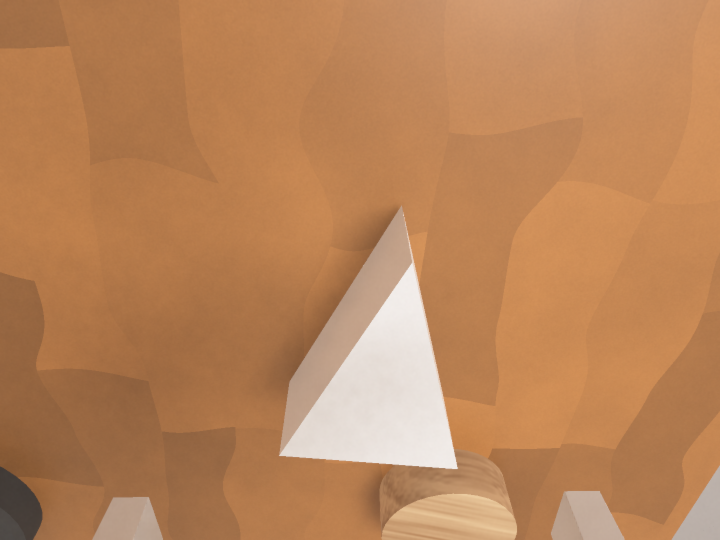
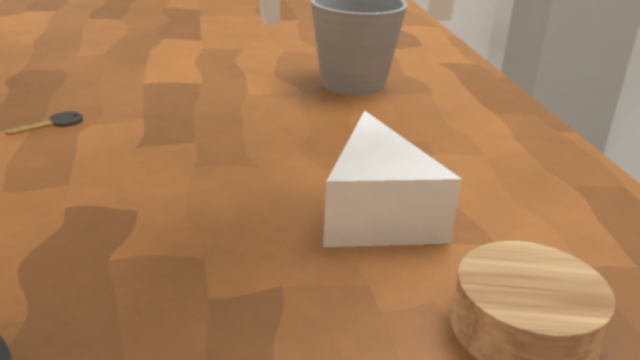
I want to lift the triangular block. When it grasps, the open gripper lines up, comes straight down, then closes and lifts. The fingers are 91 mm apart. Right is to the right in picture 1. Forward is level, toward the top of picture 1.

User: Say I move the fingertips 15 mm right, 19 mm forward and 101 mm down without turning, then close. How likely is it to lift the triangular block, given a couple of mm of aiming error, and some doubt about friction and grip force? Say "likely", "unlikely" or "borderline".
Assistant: borderline

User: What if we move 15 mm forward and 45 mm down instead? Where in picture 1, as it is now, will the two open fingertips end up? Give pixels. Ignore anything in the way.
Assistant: [195, 339] and [515, 335]

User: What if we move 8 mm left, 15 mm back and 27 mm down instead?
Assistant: [166, 465] and [487, 461]

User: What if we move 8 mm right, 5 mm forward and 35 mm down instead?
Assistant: [220, 392] and [548, 388]
